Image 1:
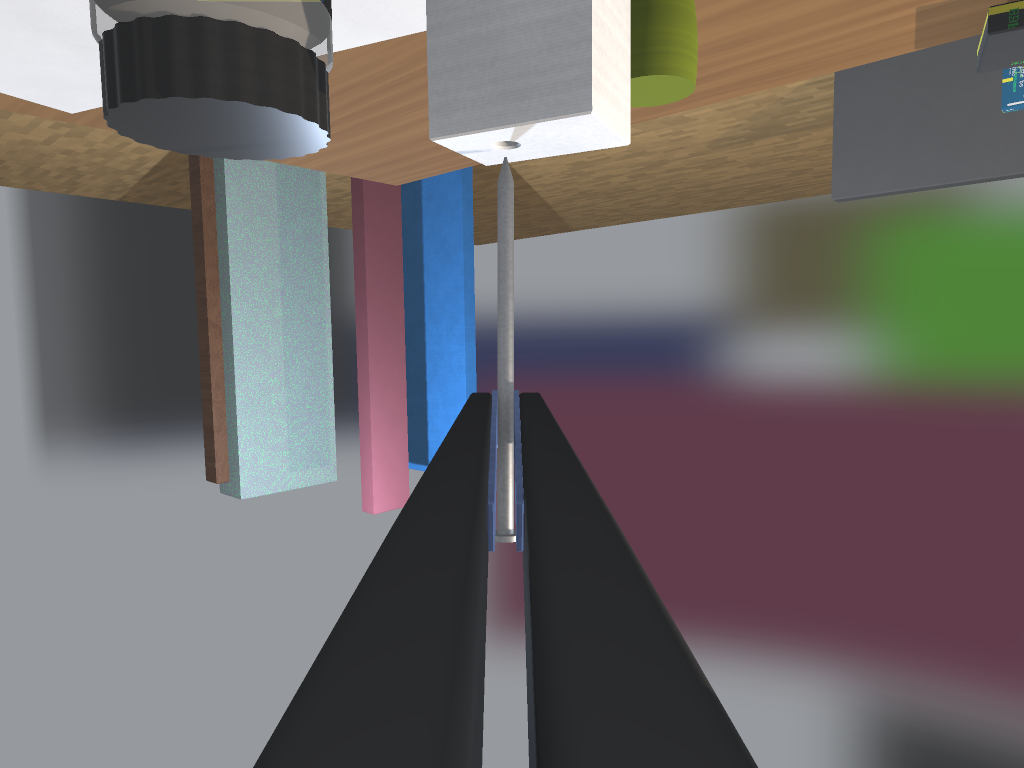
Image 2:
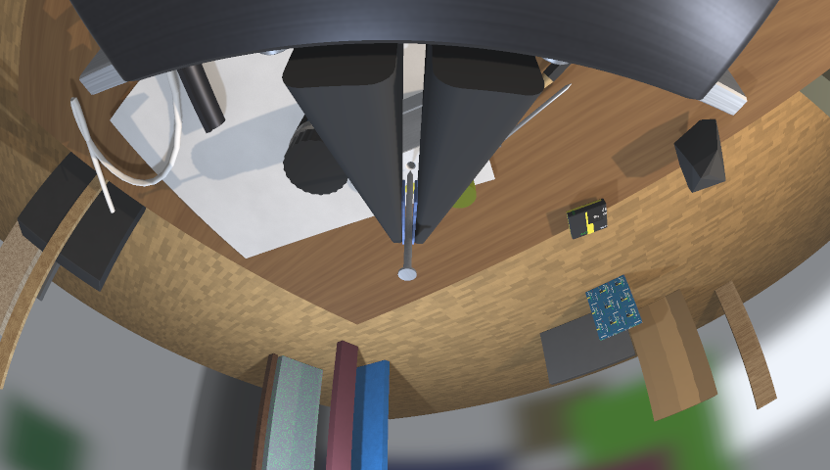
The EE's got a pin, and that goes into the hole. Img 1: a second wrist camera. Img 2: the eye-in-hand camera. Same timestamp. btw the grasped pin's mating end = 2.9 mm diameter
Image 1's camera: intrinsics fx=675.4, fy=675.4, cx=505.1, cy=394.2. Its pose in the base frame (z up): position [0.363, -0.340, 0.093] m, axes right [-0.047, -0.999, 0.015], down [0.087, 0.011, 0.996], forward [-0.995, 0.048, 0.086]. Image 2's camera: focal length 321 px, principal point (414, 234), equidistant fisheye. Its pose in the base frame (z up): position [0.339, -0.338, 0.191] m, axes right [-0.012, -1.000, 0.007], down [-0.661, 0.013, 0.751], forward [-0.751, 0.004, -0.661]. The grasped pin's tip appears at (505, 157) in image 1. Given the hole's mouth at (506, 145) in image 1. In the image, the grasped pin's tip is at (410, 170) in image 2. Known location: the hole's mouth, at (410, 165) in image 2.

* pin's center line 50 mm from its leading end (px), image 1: (505, 441)
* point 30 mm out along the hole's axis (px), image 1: (508, 320)
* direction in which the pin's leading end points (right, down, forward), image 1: [0.00, -1.00, 0.01]
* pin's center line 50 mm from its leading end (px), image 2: (408, 240)
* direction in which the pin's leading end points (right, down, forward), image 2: [0.00, -0.68, 0.73]
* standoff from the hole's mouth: 1.4 mm
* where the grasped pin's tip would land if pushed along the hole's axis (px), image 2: (410, 169)
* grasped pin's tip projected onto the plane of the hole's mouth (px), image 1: (505, 149)
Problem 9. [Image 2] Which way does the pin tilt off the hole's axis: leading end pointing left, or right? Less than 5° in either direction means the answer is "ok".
ok
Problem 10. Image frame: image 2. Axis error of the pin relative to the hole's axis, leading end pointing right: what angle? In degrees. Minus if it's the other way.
1
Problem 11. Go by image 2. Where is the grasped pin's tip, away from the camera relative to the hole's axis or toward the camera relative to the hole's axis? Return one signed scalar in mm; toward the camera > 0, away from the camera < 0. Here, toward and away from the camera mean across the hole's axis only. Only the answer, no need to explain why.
-2.3
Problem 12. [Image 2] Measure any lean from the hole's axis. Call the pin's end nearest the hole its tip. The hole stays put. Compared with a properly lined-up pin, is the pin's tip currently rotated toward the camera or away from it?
The tip is rotated 5° away from the camera.
